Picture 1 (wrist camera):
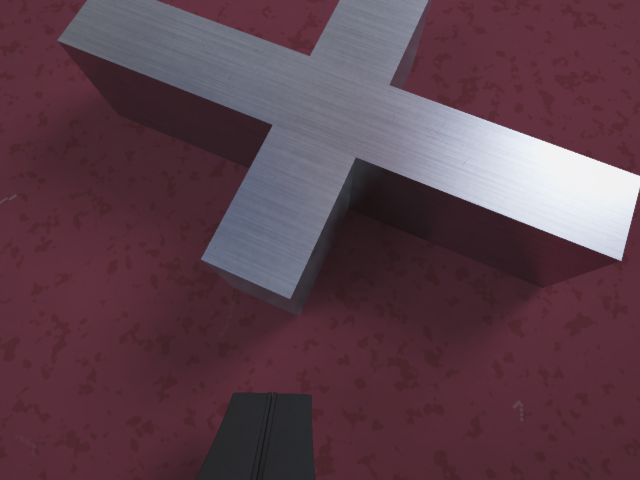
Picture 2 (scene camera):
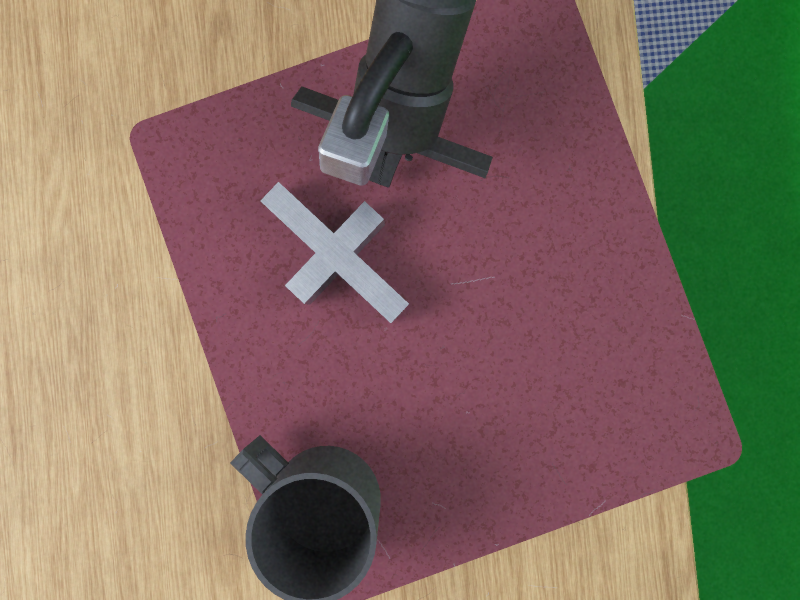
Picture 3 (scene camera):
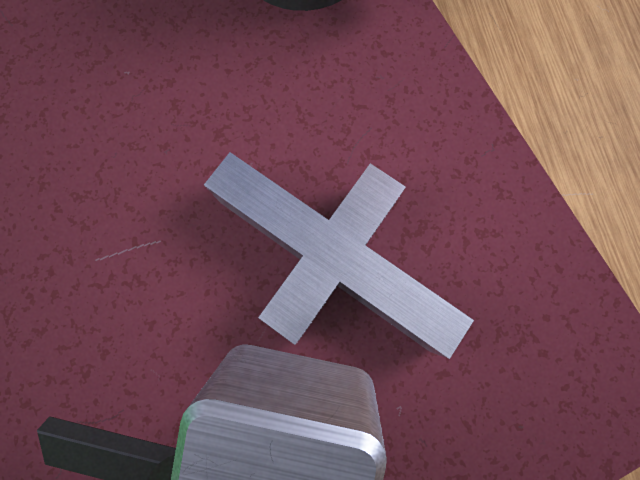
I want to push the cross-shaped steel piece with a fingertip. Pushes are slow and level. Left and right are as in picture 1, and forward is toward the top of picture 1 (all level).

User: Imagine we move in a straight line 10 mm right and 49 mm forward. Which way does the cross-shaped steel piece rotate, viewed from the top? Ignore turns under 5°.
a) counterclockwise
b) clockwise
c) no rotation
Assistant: c

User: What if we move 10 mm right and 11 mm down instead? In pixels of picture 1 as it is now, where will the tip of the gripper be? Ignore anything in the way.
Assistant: [321, 396]

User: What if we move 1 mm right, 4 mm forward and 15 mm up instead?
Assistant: [268, 382]
